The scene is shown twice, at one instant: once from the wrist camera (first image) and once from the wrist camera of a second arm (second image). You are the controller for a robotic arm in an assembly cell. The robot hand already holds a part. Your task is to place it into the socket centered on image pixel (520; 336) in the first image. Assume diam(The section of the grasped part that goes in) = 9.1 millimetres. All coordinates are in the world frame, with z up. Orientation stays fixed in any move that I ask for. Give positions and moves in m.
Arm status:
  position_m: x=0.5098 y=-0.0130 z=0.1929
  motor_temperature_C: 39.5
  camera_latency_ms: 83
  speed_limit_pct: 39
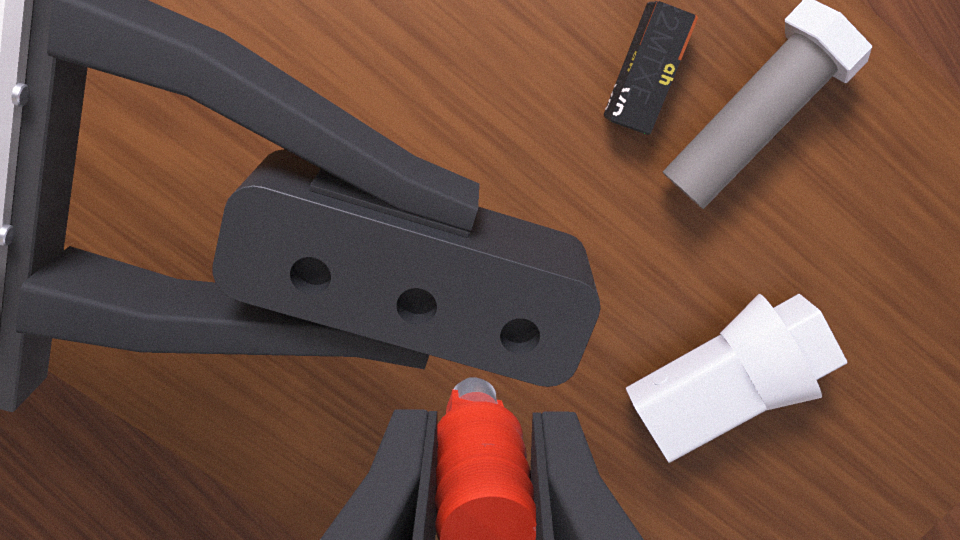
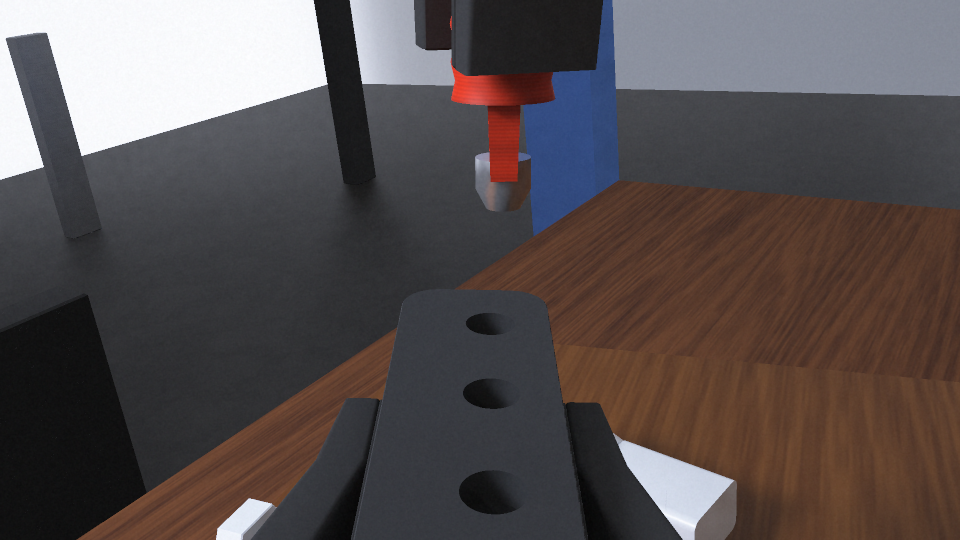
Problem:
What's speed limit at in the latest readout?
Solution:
39%
